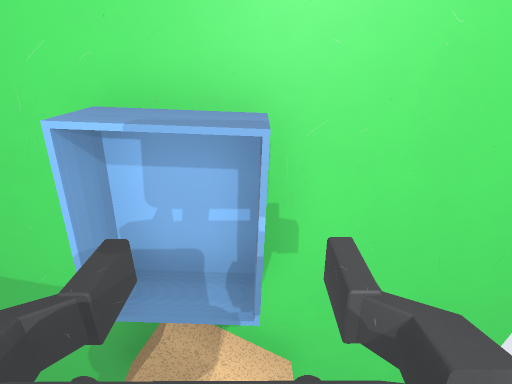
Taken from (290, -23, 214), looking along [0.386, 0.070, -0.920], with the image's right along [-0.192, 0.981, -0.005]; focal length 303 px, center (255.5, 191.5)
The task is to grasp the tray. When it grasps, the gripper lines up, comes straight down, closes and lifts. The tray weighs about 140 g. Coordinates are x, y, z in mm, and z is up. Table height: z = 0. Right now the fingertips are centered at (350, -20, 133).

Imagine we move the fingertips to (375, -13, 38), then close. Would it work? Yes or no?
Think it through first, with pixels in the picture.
Open fingertips: (198, 206) and (294, 205)
Their height above the table: 38 mm
Way in: clear.
The fingers overlap it by 18 mm from their tips.
Width at the pads: 4 mm
Once gripped, the pads press on it head-on.
Weight: about 140 g
Center of mass: (179, 212), 60 mm horizontally from the middle of where it's gripped
The pads can hold that.
Answer: Yes
